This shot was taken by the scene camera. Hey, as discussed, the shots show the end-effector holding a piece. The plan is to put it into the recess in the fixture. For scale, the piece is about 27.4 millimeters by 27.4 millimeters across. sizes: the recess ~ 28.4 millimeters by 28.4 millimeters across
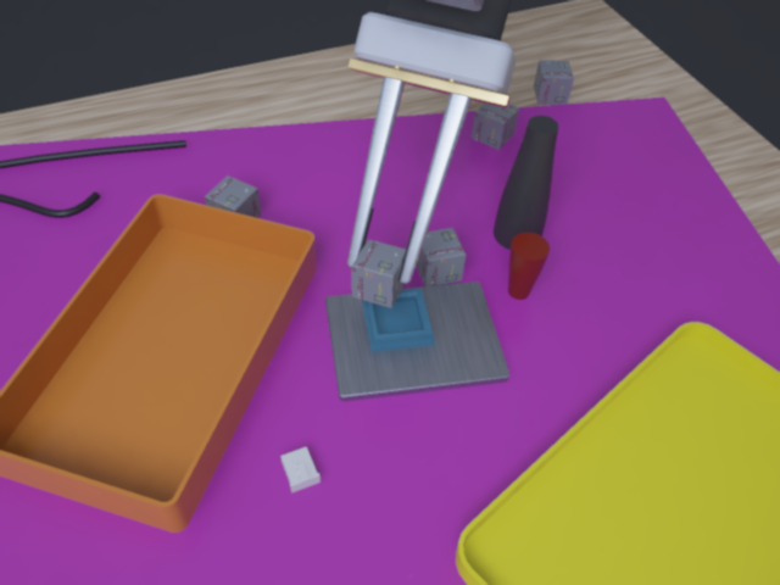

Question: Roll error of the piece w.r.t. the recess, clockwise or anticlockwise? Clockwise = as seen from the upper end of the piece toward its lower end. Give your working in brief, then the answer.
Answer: Across its lower end, its midline runs from [361, 284] to [397, 294]
Matched to the recess, that would run from [359, 291] to [398, 287]
So it's rolled about 30° clockwise
Final answer: Clockwise
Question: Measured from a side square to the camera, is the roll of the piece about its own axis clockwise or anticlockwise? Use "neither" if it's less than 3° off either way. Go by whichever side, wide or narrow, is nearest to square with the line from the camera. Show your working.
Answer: Across its lower end, its midline runs from [361, 284] to [397, 294]
Square to the camera, that would run from [359, 289] to [398, 289]
So it's rolled about 20° clockwise
Final answer: Clockwise
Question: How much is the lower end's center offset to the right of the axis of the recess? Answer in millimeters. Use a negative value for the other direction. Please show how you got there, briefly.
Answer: Lower end at [379, 289], recess at [398, 312]
Gap along the axis ≈ 11.5 mm
Pushed straight in, it lands at [378, 300]
Its miss has a component of 20.4 px to the left
Scale that way ≈ 1.51 px/mm
Offset = 20.4 / 1.51 = 13.5 mm
Final answer: -13.5
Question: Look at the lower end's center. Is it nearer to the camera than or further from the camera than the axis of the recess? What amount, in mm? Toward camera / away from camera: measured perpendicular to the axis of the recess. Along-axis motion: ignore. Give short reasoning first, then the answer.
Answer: Lower end at [379, 289], recess at [398, 312]
Gap along the axis ≈ 11.5 mm
Pushed straight in, it lands at [378, 300]
Its miss has a component of 10.6 px further from the camera
Scale that way ≈ 1.17 px/mm
Offset = 10.6 / 1.17 = 9.1 mm
Final answer: 9.1 mm further
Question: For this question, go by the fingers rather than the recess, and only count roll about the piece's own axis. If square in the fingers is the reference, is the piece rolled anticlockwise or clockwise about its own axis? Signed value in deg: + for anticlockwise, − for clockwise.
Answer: 0
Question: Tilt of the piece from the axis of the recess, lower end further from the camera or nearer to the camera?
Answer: Nearer
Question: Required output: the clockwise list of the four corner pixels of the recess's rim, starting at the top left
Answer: [373, 298], [415, 294], [423, 327], [380, 331]
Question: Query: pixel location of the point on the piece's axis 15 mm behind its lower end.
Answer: [379, 272]
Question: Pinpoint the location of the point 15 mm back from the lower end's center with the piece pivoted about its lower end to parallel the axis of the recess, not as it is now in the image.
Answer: [380, 274]
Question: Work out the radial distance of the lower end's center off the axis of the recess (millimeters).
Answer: 16.2
